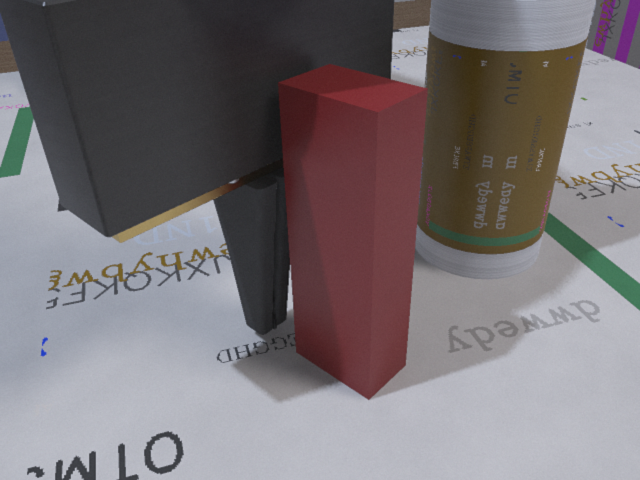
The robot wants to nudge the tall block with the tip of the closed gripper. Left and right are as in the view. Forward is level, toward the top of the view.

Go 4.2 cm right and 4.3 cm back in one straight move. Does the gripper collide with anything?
Yes.
